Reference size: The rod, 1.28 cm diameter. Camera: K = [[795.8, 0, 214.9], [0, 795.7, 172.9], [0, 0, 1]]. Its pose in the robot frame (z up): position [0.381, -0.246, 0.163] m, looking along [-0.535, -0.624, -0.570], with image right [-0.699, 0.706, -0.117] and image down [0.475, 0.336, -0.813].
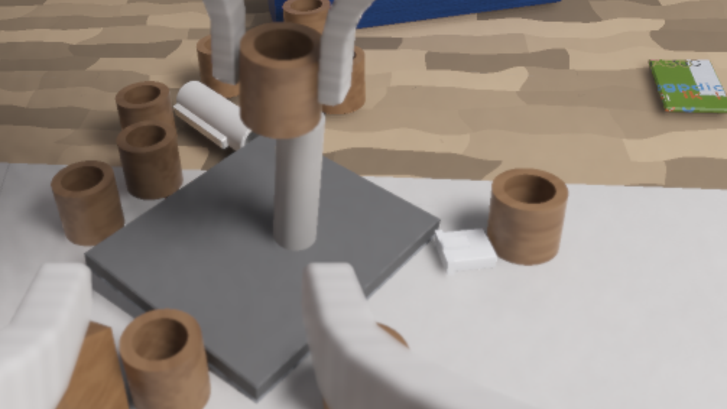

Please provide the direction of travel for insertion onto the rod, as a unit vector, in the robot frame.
[0.00, -0.13, -0.99]

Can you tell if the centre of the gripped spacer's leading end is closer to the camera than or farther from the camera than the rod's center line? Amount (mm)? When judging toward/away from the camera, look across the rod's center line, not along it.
9 mm closer

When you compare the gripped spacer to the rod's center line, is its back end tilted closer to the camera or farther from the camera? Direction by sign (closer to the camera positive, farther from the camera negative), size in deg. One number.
1

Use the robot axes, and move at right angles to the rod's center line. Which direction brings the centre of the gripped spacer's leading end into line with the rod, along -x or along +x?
-x

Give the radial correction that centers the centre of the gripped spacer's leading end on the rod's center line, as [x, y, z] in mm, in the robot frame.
[-10.5, -1.6, 0.2]

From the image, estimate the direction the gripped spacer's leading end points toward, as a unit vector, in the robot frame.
[0.00, -0.14, -0.99]

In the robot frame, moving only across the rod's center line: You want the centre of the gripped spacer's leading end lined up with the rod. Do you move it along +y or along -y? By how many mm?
2 mm -y
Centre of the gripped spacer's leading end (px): (280, 114)
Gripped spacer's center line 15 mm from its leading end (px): (282, 63)
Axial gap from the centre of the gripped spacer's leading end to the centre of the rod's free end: 8 mm
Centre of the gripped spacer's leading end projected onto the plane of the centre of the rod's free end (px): (279, 138)
